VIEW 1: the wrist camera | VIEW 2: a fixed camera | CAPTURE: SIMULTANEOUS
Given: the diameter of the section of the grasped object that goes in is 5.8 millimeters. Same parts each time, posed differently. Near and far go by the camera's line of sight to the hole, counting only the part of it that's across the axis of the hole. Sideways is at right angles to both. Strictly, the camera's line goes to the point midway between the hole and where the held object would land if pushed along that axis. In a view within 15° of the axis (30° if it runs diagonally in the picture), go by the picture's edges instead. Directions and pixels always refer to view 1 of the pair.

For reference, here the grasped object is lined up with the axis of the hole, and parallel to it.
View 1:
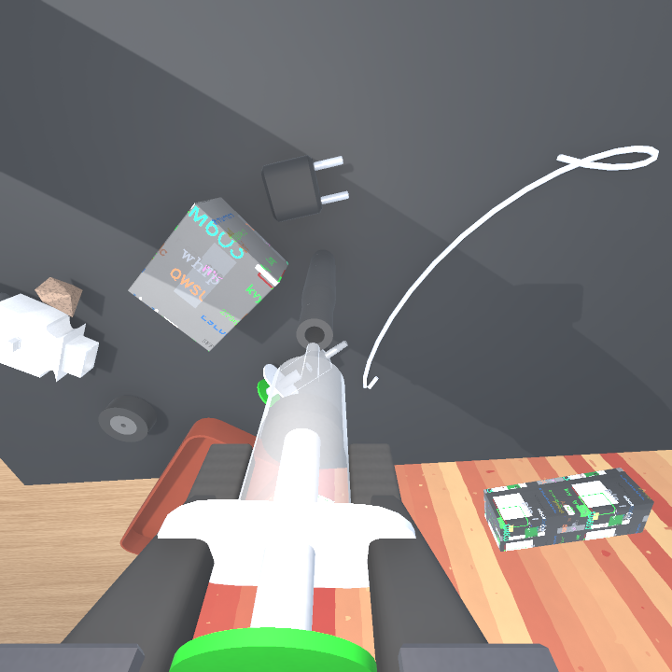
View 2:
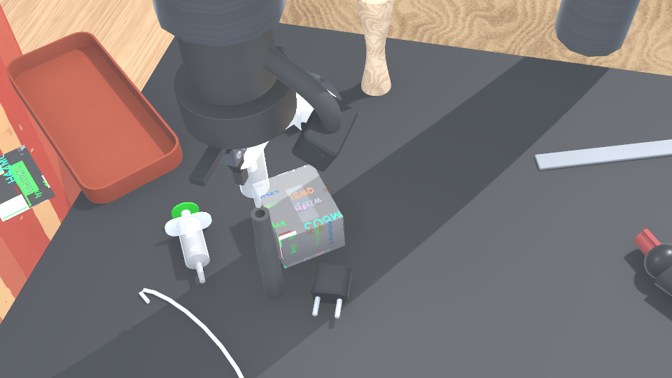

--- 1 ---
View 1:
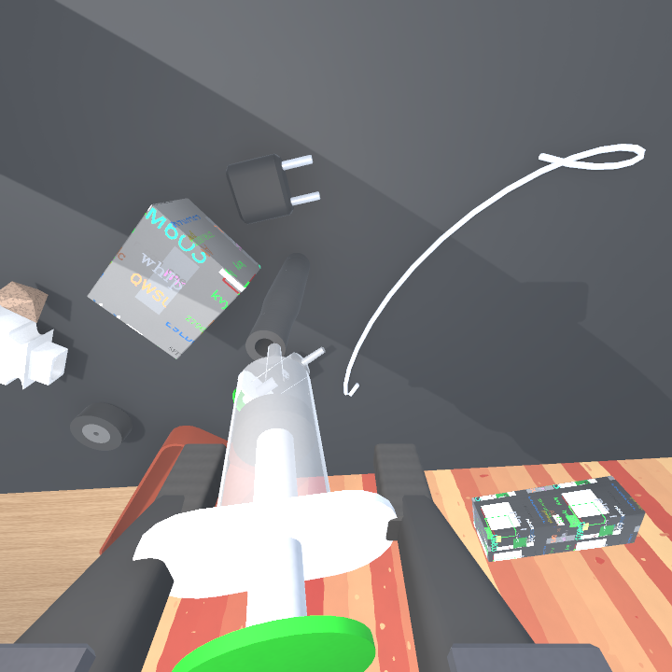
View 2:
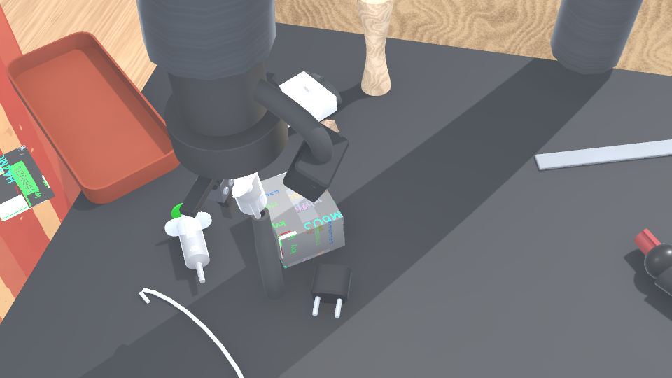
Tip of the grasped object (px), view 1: (274, 348)
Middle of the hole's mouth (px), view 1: (265, 347)
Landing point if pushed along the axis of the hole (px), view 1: (274, 347)
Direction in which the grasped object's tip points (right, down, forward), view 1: [-0.17, -0.47, 0.86]
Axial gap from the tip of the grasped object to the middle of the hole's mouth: 0.6 mm

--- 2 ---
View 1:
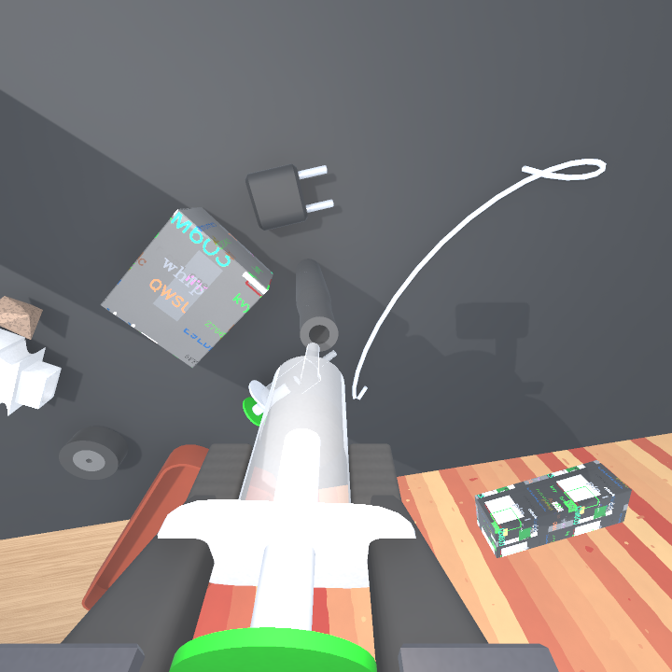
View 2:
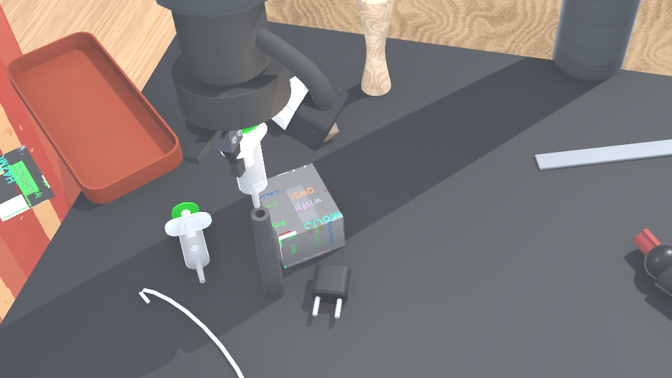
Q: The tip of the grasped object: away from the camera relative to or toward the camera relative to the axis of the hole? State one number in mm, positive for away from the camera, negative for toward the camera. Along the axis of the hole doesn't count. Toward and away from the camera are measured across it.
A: 2.7
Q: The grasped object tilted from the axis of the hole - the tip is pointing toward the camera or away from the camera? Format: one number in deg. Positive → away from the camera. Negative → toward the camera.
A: -3.4
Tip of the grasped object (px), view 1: (313, 348)
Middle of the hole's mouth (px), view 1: (319, 334)
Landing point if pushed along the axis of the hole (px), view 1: (312, 342)
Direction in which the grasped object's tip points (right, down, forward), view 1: [0.00, -0.48, 0.88]
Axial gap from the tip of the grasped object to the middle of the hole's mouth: 5.1 mm

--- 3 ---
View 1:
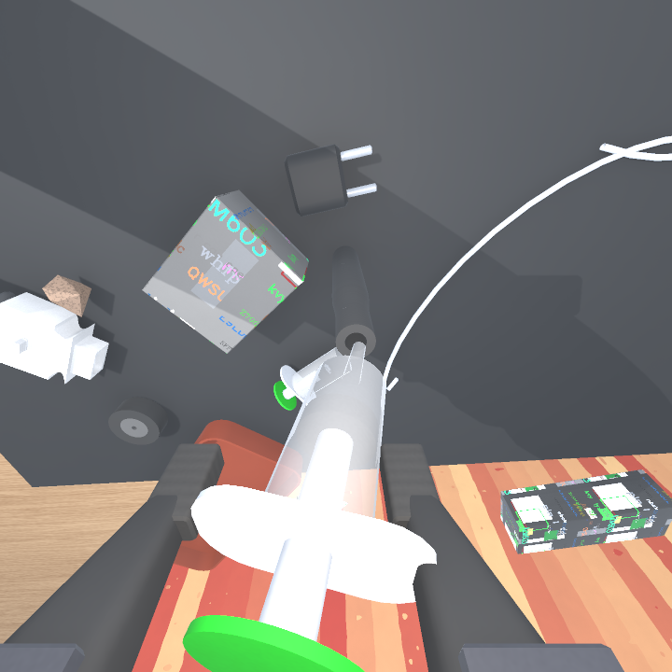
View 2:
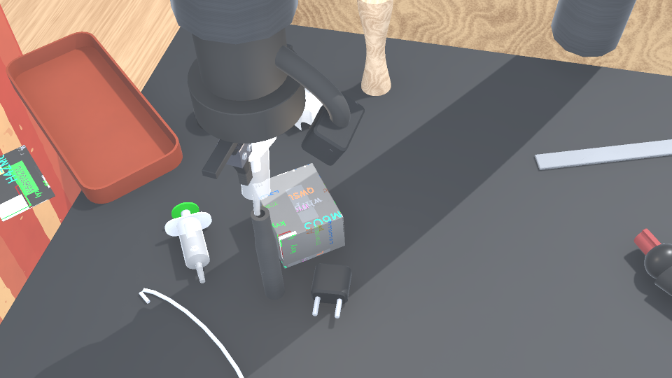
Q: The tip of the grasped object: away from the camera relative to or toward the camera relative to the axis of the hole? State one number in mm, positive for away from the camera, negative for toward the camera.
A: 1.9
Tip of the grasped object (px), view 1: (359, 347)
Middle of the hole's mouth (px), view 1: (355, 342)
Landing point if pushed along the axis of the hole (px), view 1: (359, 346)
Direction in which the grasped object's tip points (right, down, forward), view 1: [0.20, -0.49, 0.85]
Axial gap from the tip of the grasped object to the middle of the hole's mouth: 0.6 mm
